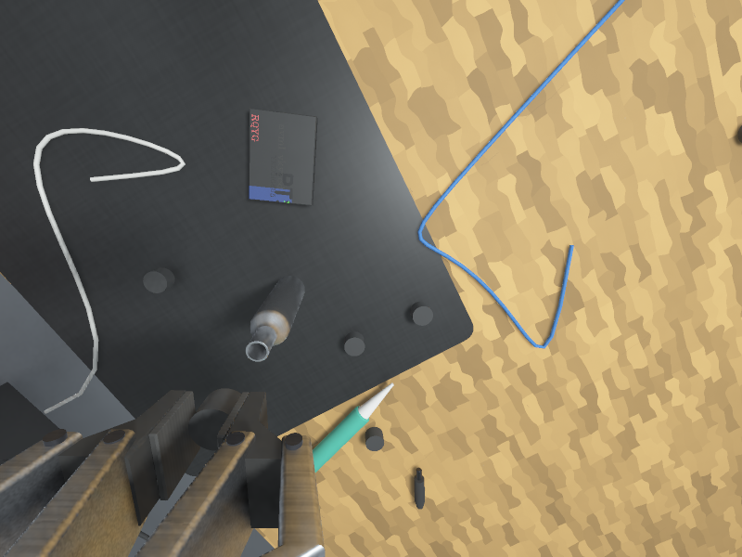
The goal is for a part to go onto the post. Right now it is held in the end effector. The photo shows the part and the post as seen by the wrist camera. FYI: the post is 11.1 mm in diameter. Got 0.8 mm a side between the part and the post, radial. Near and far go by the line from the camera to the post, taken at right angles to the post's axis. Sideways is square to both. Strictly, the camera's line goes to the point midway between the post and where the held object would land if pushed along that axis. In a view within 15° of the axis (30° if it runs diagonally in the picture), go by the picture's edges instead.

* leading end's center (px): (227, 407)
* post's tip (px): (257, 351)
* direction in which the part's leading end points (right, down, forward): [-0.02, -0.27, 0.96]
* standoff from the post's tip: 42.6 mm
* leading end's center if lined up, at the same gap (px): (226, 409)
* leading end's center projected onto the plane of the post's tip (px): (258, 350)

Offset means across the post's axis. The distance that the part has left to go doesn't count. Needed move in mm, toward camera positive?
-0.8 mm

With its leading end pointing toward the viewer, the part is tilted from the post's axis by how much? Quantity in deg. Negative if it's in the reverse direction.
+2

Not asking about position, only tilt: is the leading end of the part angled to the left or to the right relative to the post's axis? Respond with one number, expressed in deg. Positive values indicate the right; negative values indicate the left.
+3
